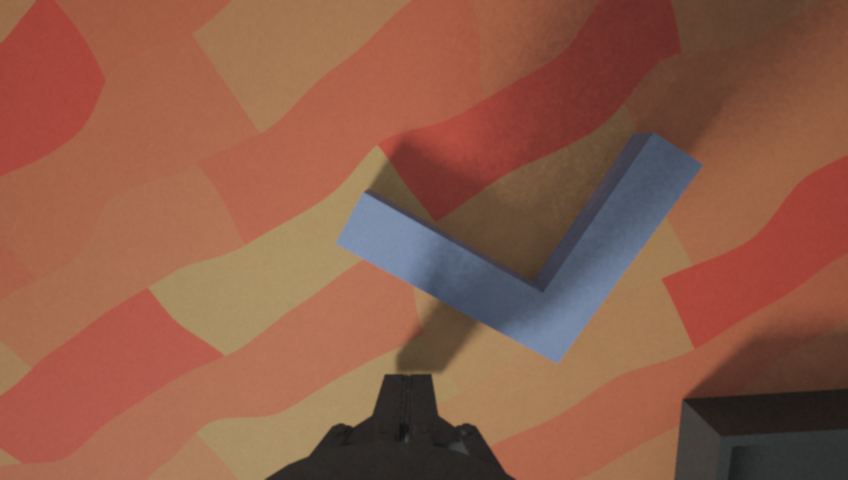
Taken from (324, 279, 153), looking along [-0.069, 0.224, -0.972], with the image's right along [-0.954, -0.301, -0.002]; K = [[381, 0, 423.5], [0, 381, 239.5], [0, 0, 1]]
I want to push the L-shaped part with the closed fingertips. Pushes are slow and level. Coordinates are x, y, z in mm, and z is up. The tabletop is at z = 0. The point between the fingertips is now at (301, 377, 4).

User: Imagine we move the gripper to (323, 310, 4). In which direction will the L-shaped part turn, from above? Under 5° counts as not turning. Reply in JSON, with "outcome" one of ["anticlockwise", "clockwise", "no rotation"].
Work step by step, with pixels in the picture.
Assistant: The push goes from (408, 383) to (405, 225).
In the picture, it goes mostly up.
The center of mass is at (522, 257).
The push's line passes left of the center of mass.
Pushing up, left of the center of mass, turns it clockwise.
Answer: {"outcome": "clockwise"}

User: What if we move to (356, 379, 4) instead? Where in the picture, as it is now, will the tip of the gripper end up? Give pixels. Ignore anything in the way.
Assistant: (285, 354)

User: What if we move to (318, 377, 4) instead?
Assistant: (370, 373)

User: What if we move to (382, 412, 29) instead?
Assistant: (177, 441)

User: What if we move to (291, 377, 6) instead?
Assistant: (428, 391)
